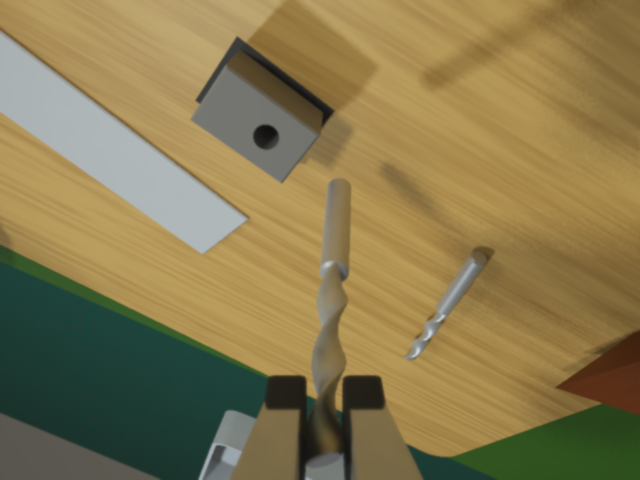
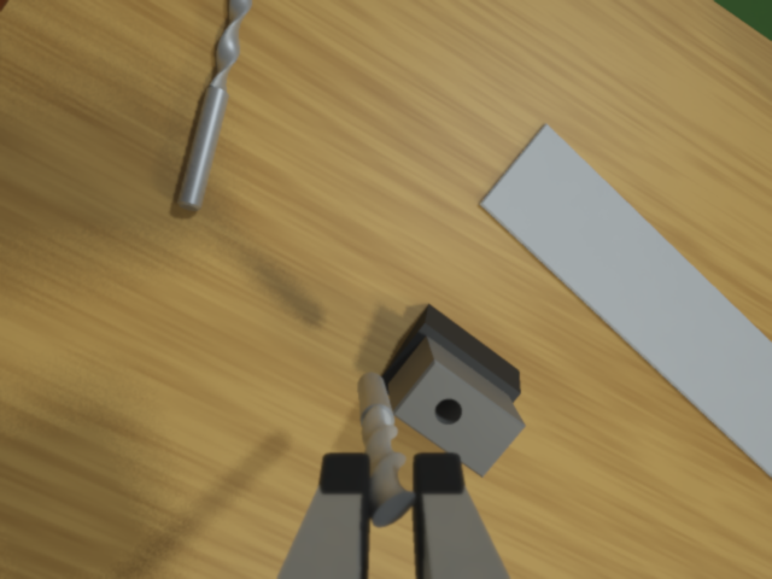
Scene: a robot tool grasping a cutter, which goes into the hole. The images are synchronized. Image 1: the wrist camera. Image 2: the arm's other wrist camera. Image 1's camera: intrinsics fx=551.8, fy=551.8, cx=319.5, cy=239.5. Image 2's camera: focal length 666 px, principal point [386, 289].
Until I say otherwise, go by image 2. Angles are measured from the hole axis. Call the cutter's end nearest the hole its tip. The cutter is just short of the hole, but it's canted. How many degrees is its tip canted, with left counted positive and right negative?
+3°

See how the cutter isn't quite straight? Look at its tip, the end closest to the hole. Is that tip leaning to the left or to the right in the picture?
Left

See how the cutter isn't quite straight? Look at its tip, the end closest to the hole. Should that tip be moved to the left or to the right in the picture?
Right

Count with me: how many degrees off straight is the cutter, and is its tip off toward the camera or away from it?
8 degrees, away from the camera.

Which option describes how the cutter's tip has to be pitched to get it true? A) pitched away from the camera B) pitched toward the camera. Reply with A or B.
B

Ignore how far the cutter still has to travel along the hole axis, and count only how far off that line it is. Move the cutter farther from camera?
Yes

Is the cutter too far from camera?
No

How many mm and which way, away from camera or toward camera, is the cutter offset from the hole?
14.7 mm toward the camera.

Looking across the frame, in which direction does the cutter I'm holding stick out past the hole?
To the left.

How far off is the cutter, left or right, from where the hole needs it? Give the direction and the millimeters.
18.7 mm left

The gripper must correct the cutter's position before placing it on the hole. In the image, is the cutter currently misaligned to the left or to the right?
To the left
